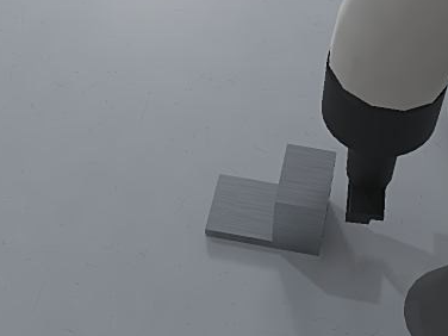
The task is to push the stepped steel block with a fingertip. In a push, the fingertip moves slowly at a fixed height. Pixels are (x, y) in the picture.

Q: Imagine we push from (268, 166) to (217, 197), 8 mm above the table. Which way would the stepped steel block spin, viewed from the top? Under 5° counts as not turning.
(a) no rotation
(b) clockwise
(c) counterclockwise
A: c
